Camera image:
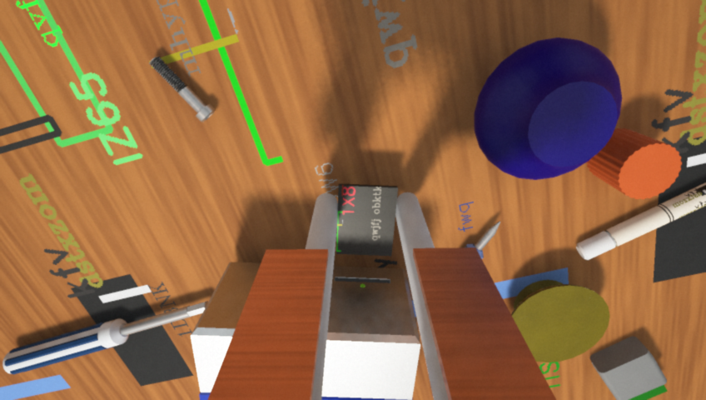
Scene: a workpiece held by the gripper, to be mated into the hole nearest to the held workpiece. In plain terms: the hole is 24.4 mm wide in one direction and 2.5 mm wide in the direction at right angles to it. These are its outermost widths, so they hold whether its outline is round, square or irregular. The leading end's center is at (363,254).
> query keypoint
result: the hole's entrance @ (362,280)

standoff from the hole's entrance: 0.0122 m
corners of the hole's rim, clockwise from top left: (335,277), (389,279), (390,282), (334,280)
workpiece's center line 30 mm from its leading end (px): (367,190)
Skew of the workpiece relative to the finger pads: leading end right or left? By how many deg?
left, 3°
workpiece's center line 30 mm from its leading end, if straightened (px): (368,191)
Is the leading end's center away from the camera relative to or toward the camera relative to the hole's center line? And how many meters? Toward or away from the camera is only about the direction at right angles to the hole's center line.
away, 0.0023 m
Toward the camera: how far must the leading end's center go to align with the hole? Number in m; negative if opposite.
0.0023
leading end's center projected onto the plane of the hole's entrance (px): (362,276)
